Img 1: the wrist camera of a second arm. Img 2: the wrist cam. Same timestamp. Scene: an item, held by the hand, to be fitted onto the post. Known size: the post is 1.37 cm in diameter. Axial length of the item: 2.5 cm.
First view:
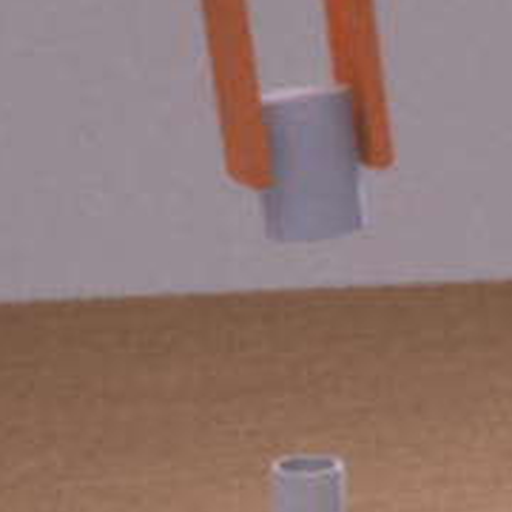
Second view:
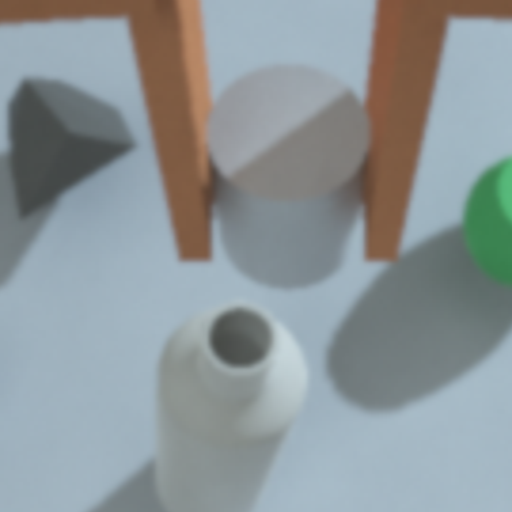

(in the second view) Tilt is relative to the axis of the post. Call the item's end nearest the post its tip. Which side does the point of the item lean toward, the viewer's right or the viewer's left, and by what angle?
The viewer's right, 7°

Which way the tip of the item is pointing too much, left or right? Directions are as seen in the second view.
It points too much to the right.
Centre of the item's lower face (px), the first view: (317, 231)
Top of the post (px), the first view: (307, 464)
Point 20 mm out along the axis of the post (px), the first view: (304, 361)
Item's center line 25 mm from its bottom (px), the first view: (297, 95)
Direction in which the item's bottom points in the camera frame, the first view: [0.11, 0.96, 0.26]
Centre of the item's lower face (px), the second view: (288, 227)
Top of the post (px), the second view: (240, 337)
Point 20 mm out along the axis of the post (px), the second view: (250, 293)
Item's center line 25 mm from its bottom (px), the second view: (288, 132)
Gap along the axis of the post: 44.1 mm
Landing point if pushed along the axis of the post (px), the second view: (258, 339)
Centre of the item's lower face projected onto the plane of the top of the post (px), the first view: (323, 462)

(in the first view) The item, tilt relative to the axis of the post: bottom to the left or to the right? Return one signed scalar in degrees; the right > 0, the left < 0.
+6
